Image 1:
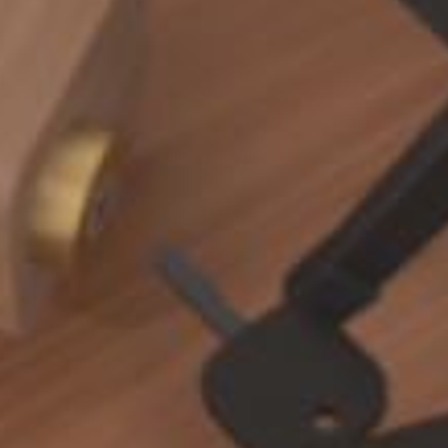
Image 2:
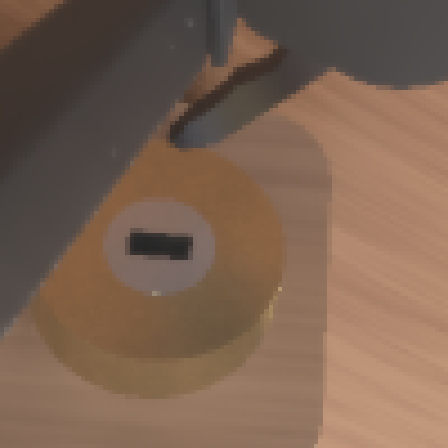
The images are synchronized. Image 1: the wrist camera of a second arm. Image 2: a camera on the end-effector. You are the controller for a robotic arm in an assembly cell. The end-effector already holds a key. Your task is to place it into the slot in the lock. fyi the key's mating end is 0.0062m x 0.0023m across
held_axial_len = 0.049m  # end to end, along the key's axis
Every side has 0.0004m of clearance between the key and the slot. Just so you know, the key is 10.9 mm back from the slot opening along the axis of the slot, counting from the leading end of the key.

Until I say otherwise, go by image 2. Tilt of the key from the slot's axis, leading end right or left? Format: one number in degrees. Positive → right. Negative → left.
-31
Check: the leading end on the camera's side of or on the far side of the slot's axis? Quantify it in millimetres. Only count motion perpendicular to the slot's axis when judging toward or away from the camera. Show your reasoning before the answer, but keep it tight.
Image 2: leading end at [176, 137], slot at [159, 245]
Image 1: leading end at [159, 245], slot at [102, 204]
Let g be the gap along the axis, d the offset away from image 2's camera, and s the offset to the right in image 2
s ≈ 0.1 mm
In image 2 it looks 11.5 mm out along the axis: 0.52 g + 0.85 d = 11.5
In image 1 it looks 11.9 mm out along the axis: 0.97 g + 0.19 d - 0.13 s = 11.9
Solving: g = 10.9 mm, d = 6.8 mm
Answer: far side, 6.8 mm
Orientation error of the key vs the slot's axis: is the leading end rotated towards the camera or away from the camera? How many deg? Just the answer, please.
away, 2 degrees
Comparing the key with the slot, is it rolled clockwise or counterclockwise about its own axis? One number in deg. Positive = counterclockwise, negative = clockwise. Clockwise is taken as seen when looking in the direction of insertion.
+4
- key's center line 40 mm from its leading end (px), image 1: [309, 405]
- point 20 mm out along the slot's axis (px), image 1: [209, 239]
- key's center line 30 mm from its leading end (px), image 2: [357, 15]
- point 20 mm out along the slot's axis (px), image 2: [174, 141]
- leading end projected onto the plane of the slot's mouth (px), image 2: [168, 193]
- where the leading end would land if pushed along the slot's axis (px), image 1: [102, 227]
